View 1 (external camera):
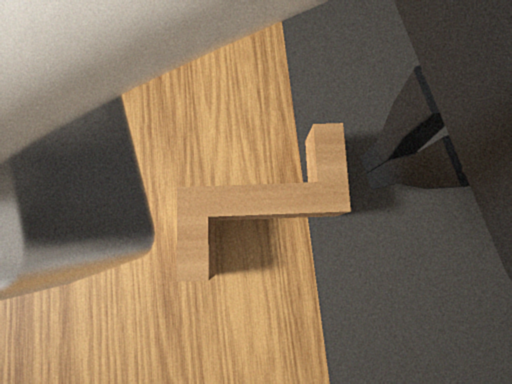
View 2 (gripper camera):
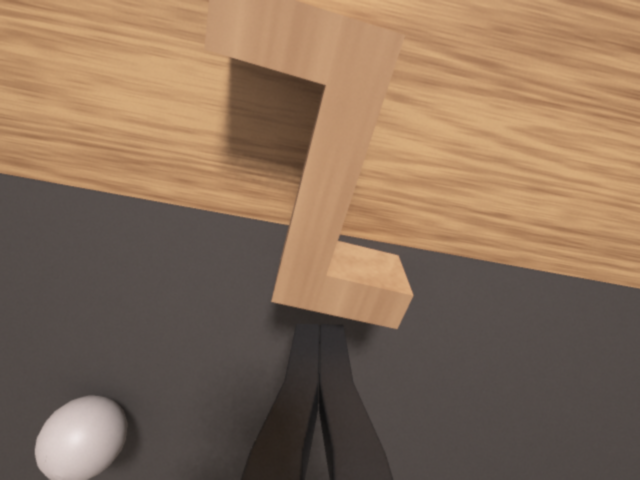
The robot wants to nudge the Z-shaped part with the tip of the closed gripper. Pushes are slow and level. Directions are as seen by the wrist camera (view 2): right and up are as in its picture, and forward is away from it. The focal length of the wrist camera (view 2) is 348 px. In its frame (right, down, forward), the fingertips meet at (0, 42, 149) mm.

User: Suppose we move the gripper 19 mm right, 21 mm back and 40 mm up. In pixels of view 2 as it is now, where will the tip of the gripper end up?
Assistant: (371, 245)

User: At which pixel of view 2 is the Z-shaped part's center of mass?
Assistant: (325, 178)

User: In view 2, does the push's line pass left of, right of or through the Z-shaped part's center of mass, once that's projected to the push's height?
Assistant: Right of it

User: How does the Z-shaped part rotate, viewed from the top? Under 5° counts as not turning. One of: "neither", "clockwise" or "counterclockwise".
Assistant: counterclockwise
